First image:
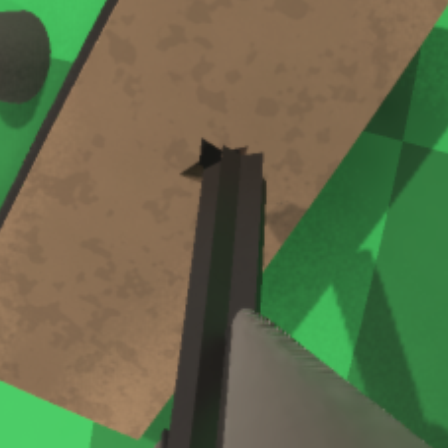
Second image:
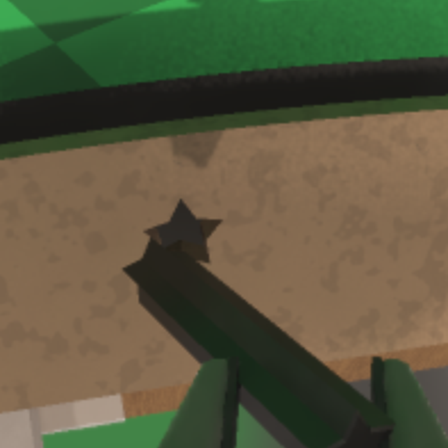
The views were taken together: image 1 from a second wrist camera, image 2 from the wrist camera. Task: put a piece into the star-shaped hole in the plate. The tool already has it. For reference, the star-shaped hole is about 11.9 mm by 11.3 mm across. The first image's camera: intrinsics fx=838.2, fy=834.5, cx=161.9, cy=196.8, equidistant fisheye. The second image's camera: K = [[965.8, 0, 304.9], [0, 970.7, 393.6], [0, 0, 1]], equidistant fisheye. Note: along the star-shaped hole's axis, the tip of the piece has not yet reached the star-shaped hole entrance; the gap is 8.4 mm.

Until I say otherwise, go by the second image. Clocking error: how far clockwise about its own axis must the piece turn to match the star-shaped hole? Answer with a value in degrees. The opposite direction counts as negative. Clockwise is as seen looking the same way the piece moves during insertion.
0
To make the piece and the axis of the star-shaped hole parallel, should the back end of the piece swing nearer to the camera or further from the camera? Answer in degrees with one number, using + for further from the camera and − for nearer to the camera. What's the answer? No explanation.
+2
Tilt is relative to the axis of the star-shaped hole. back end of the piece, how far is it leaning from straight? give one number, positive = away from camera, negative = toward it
-2°
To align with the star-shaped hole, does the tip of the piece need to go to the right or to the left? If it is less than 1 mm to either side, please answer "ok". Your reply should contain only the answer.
Right
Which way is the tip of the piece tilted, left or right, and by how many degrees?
Left, 16 degrees
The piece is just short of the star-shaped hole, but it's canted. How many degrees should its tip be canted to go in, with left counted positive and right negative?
-16°
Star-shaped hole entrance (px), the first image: (218, 170)
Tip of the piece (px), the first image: (237, 167)
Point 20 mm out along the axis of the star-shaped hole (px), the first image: (218, 236)
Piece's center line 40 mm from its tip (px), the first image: (216, 406)
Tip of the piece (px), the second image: (153, 269)
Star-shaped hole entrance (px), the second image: (183, 237)
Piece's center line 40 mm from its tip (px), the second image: (299, 400)
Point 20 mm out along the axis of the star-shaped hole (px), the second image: (206, 305)
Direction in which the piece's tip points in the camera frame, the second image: [-0.51, -0.44, 0.74]
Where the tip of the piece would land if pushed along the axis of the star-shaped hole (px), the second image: (146, 242)
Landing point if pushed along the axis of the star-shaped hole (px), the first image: (236, 142)
